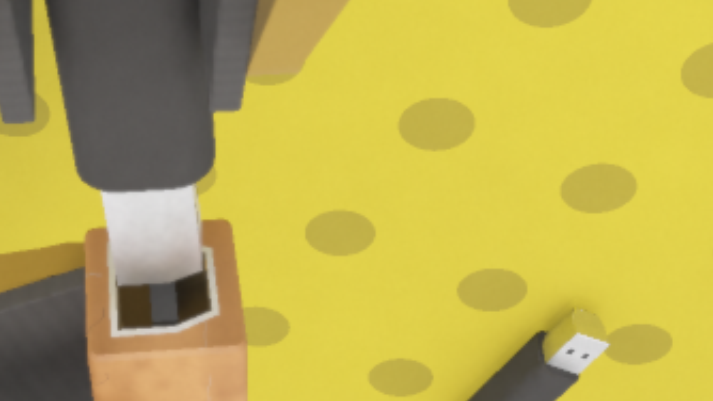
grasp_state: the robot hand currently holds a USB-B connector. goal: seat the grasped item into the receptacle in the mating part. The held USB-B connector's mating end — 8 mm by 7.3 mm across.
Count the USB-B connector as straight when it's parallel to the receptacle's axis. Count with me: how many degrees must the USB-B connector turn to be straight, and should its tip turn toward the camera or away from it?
4 degrees, away from the camera.
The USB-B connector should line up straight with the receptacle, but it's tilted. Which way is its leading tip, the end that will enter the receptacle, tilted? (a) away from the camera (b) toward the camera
b
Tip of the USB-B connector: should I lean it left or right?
Left.
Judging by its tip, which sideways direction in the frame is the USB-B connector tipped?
Right
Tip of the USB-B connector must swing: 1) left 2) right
1
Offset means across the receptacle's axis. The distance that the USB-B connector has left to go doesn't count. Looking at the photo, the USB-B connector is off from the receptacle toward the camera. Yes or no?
No
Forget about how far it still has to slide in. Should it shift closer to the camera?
Yes
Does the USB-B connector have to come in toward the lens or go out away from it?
in
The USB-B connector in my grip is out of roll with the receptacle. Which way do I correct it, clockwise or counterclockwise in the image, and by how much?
Counterclockwise, by 4°.
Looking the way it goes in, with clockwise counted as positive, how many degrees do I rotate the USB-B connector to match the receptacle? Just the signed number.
-4
